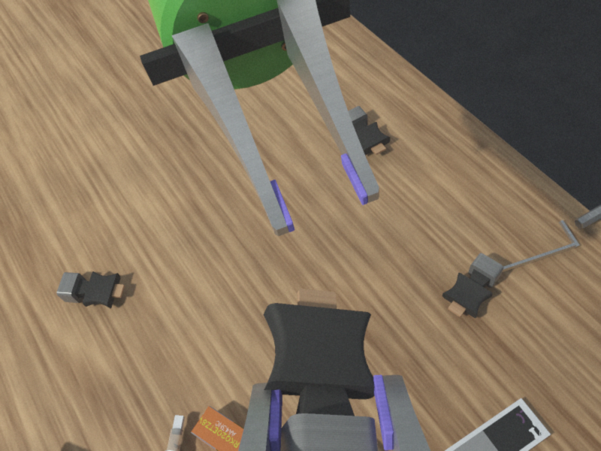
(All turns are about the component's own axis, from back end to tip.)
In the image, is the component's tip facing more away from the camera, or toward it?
Away
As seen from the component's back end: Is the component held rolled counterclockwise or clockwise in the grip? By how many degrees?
Clockwise, 19 deg
